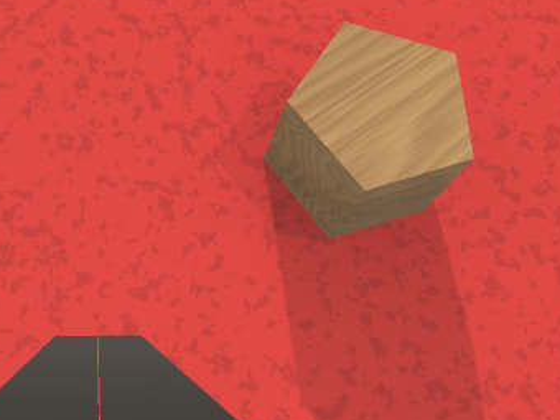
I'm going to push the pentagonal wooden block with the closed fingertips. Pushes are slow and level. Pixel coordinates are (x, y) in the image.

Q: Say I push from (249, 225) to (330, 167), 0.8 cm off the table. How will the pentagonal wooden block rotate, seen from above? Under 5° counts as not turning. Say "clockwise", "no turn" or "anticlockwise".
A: no turn
